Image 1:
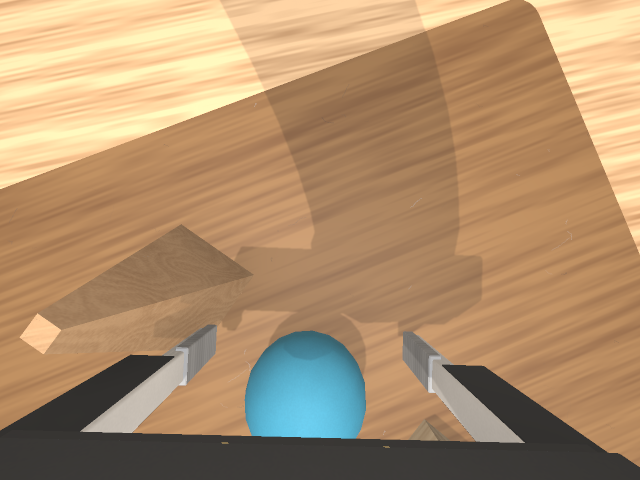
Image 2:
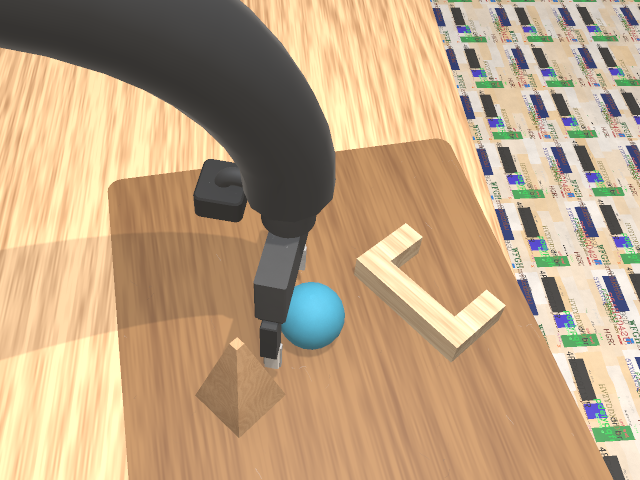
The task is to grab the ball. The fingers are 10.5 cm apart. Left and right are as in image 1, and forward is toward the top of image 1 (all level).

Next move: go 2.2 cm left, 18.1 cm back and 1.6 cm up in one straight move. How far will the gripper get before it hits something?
All the way
